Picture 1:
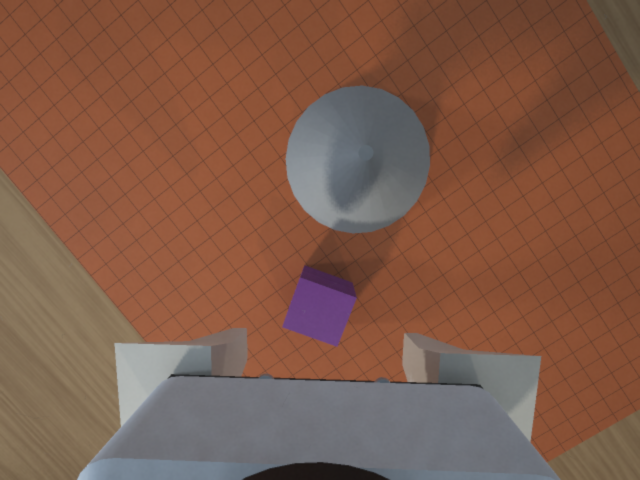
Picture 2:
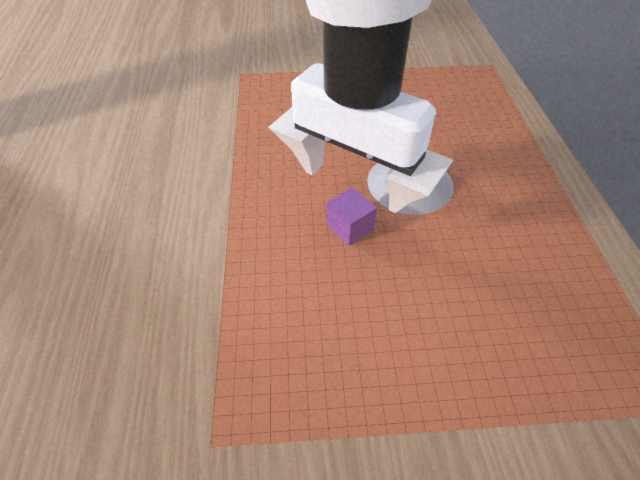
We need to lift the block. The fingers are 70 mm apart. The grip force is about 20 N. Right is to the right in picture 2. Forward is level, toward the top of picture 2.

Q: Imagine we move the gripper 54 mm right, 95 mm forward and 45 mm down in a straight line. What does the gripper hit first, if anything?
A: The cone
